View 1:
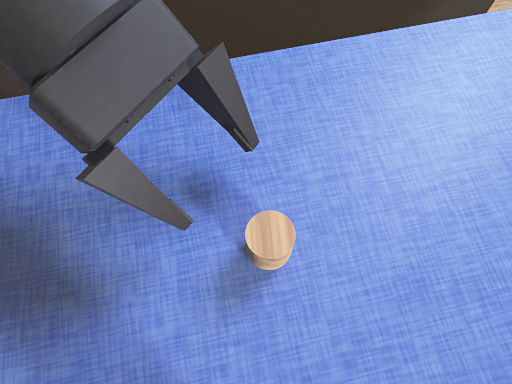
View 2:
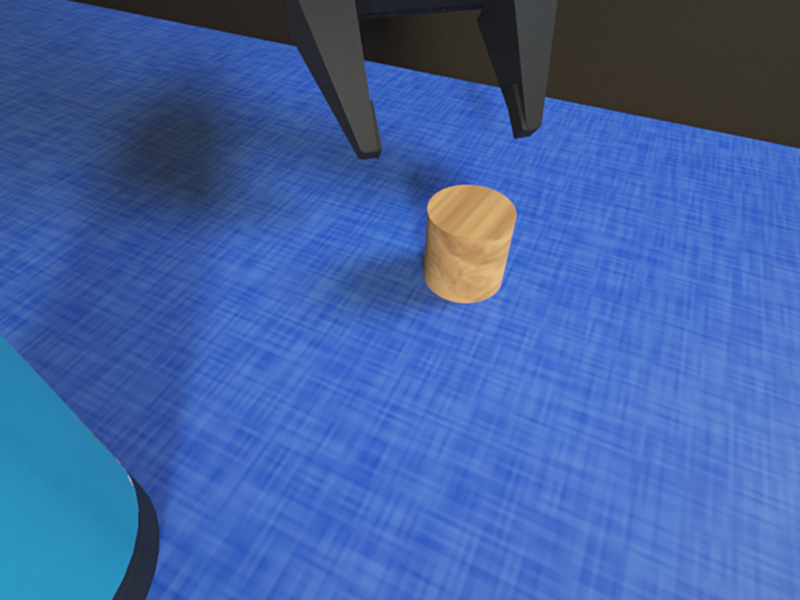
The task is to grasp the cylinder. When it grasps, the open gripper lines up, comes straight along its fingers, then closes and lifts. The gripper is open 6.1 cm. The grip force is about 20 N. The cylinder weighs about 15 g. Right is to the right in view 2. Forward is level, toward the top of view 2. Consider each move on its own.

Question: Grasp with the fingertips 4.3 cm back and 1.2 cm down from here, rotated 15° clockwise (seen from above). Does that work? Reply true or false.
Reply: true

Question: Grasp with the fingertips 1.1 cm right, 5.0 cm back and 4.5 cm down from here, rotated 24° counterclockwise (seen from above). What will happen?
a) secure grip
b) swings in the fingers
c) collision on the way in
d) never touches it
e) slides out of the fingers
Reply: c

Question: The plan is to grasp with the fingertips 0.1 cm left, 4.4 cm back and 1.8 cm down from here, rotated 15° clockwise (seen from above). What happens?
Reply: It's held firmly, and lifts cleanly.

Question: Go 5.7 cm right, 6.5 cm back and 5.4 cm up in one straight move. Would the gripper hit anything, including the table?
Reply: No.

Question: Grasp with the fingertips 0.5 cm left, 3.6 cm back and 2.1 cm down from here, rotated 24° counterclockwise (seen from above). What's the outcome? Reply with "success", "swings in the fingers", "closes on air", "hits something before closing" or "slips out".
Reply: slips out

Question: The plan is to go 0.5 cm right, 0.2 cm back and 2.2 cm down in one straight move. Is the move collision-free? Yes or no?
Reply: Yes

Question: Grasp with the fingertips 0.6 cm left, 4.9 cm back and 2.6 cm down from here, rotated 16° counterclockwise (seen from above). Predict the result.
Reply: It's held firmly, and lifts cleanly.
